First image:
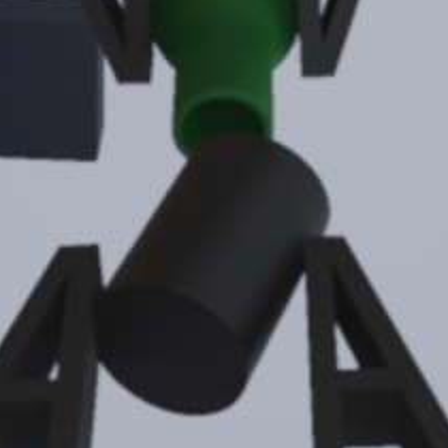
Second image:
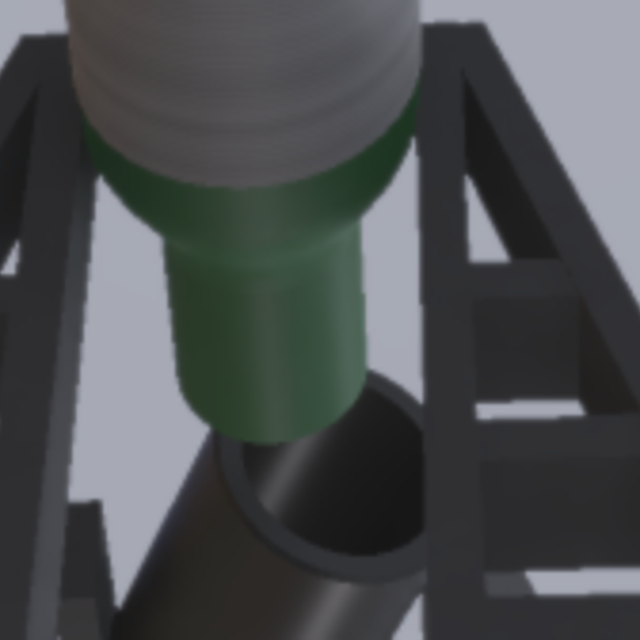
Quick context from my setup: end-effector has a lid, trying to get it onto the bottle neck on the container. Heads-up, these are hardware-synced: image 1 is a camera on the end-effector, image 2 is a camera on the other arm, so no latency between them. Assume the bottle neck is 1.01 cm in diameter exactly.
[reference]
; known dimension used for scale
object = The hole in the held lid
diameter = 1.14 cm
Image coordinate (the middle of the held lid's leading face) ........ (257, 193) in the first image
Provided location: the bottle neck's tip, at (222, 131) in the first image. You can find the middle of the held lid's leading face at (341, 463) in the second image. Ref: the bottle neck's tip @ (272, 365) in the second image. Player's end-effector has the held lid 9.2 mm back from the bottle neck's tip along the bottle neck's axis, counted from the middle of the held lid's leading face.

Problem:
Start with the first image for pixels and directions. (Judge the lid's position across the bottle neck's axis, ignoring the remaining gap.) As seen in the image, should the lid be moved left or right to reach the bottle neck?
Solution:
Left

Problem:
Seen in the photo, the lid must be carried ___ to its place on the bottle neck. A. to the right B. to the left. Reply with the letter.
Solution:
B

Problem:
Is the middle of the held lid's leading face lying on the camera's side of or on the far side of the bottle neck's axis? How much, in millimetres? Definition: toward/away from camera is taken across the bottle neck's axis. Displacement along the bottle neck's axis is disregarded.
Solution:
0 mm

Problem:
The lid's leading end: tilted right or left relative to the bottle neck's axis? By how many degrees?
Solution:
right, 21°

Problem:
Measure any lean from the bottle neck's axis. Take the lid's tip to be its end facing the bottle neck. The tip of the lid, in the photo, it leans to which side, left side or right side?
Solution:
right
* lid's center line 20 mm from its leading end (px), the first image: (175, 336)
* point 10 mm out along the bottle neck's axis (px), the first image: (221, 196)
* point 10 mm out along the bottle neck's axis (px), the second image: (281, 480)
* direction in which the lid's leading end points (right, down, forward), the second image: [0.34, -0.74, -0.59]
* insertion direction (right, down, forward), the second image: [-0.02, -0.78, -0.63]
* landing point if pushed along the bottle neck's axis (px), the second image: (335, 357)
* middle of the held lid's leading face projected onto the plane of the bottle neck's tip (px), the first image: (257, 134)

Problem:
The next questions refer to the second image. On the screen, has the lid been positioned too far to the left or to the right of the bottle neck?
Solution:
It has been positioned too far to the right.
